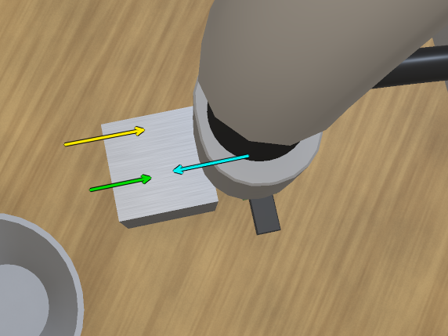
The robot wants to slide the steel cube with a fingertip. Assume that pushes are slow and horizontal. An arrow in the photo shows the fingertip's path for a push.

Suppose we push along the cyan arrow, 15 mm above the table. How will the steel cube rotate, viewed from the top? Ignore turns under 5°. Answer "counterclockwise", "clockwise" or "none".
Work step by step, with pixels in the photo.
The push goes from [247, 155] to [174, 170].
In the photo, it goes mostly left.
The center of mass is at [161, 170].
The push's line passes through the center of mass.
Pushing left, through the center of mass, slides it with almost no turn.
Answer: none
